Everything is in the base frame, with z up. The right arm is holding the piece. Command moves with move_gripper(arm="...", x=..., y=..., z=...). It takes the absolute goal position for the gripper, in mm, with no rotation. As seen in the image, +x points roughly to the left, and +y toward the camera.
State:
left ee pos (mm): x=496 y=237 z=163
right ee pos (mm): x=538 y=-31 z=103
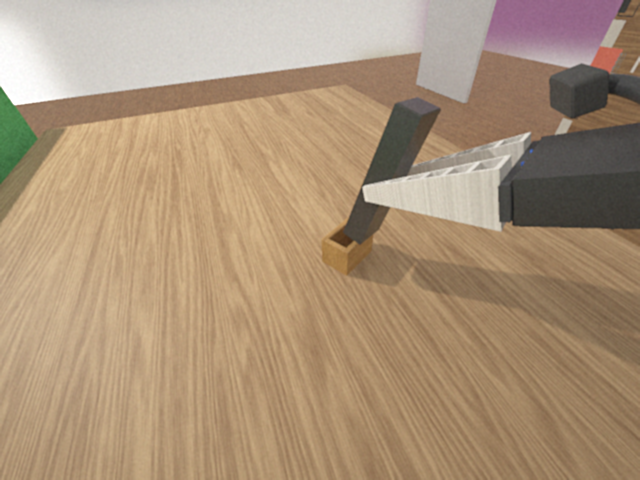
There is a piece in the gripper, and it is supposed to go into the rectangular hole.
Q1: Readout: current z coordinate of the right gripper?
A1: 103 mm
